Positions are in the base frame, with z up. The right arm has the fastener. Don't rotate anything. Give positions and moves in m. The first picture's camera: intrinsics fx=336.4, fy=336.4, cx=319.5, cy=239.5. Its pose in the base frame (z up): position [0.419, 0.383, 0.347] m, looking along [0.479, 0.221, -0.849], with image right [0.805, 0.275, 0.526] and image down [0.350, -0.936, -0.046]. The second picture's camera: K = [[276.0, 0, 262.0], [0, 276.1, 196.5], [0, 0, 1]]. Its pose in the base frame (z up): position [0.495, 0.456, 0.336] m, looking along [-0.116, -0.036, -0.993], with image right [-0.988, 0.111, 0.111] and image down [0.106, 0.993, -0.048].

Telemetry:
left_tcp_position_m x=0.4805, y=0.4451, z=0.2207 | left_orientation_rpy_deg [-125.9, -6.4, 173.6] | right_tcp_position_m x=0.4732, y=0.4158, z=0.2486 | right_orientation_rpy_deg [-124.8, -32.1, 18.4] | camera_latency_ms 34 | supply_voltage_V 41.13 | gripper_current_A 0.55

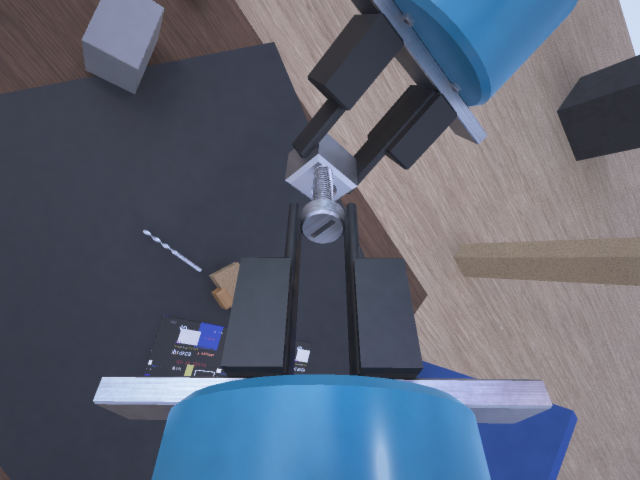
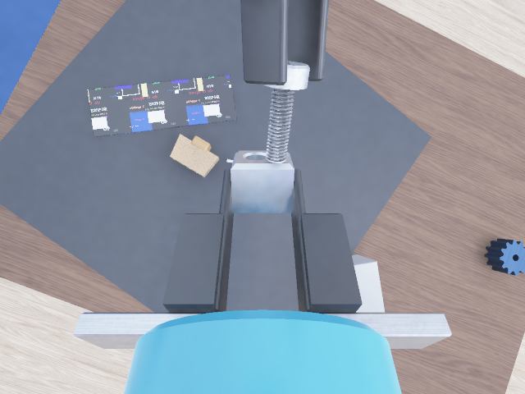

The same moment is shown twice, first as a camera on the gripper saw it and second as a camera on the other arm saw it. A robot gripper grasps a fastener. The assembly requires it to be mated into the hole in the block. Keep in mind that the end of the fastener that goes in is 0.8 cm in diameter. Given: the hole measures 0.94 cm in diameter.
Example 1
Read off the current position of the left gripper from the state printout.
x=0.4805, y=0.4451, z=0.2207
